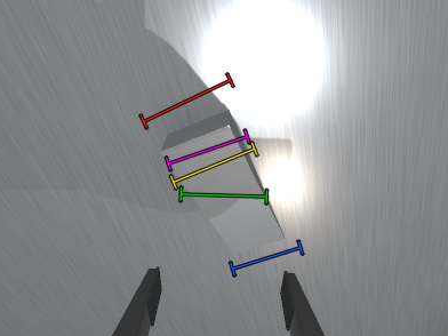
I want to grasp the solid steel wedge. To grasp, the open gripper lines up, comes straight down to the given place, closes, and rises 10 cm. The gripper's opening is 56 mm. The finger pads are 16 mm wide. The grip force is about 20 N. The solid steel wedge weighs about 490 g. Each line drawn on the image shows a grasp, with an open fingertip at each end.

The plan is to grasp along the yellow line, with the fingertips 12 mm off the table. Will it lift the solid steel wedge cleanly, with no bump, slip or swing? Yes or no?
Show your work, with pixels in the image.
Open fingertips: [173, 182] and [254, 148]
Way in: clear.
The fingers overlap it by 9 mm from their tips.
Width at the pads: 42 mm
Once gripped, the pads press on it head-on.
Weight: about 490 g
Center of mass: [223, 180], 15 mm horizontally from the middle of where it's gripped
The pads can hold that.
Answer: Yes
